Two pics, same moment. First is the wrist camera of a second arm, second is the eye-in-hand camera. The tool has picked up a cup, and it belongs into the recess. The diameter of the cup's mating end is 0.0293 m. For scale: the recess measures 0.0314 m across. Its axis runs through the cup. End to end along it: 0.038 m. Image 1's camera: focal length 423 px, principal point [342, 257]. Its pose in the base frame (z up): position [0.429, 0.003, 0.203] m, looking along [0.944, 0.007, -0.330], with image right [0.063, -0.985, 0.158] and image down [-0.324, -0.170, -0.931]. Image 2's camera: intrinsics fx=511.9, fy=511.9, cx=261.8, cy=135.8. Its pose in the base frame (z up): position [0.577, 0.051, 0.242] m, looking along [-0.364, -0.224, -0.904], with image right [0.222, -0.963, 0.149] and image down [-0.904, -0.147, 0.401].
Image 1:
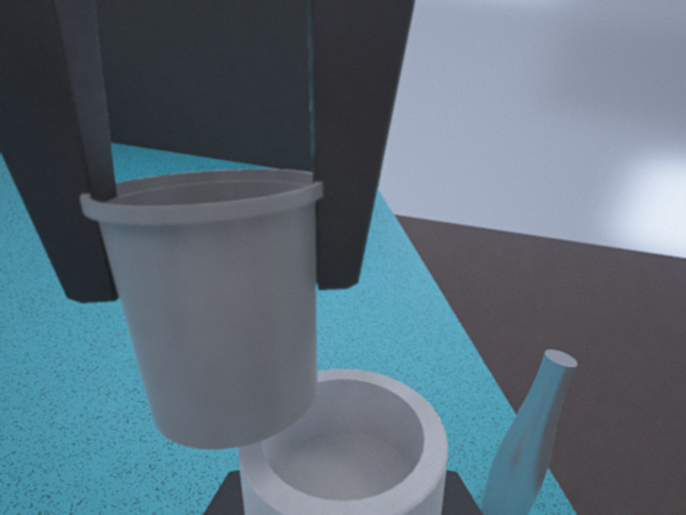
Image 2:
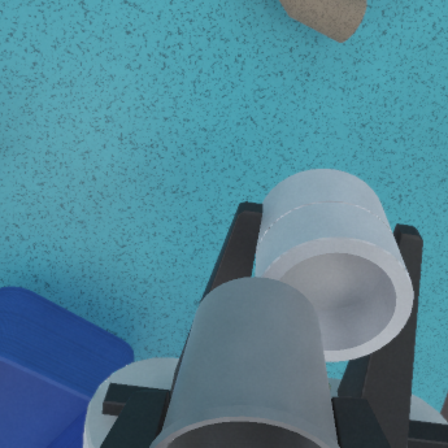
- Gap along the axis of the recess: 10.4 mm
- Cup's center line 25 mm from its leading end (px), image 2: [250, 425]
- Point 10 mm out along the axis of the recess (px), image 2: [338, 334]
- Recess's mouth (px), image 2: [333, 304]
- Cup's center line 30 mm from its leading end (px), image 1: [217, 232]
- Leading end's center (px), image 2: [256, 329]
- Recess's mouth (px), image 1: [343, 429]
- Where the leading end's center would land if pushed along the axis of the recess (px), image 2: [257, 298]
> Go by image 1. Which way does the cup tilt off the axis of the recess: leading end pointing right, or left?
Right
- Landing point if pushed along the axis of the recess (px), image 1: [242, 434]
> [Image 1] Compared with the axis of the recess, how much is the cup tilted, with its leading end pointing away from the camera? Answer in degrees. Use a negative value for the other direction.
-2.1
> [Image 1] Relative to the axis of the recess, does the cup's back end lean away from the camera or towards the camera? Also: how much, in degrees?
Away, 2.1°
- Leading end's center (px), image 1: [238, 389]
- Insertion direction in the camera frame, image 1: [0.00, 0.94, 0.35]
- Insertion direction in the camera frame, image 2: [0.01, -0.40, 0.92]
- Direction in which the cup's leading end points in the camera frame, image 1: [0.03, 0.95, 0.32]
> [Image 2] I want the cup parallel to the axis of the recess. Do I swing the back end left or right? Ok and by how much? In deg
Right, 1.3°
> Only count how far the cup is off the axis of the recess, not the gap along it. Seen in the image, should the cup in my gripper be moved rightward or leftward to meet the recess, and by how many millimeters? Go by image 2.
Rightward, 19.0 mm
